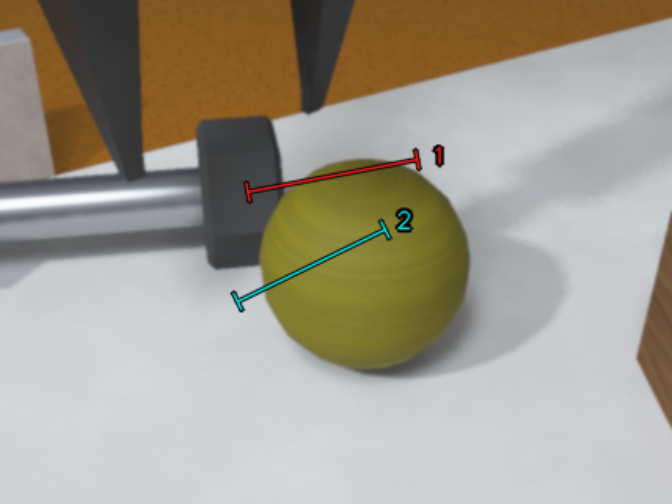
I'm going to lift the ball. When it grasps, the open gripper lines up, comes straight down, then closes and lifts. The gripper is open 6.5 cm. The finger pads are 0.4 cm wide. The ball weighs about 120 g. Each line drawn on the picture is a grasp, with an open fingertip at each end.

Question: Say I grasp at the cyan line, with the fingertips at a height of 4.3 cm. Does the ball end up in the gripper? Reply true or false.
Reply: false
